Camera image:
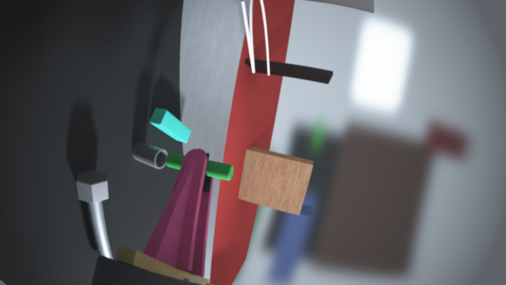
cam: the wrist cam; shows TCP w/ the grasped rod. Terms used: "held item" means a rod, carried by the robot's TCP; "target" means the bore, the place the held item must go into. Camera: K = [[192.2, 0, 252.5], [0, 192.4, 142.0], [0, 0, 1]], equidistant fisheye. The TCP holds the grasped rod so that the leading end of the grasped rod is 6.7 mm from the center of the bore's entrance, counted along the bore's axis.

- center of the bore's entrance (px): (161, 159)
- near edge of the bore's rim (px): (156, 157)
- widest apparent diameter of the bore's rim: 17 px
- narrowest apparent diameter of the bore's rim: 10 px
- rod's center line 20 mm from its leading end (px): (191, 164)
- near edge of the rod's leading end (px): (165, 158)
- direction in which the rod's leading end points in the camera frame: [-0.98, -0.15, 0.15]
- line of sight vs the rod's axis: 58°
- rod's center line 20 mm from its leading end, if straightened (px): (190, 166)
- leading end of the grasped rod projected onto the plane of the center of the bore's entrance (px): (162, 157)
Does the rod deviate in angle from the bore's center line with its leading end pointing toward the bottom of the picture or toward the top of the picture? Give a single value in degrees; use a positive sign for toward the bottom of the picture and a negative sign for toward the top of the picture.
5
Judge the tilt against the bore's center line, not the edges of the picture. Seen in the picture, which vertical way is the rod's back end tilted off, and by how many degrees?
Up, 5°
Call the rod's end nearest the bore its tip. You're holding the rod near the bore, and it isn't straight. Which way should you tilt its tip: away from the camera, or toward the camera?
away
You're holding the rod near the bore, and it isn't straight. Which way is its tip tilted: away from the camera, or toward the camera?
toward
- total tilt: 7°
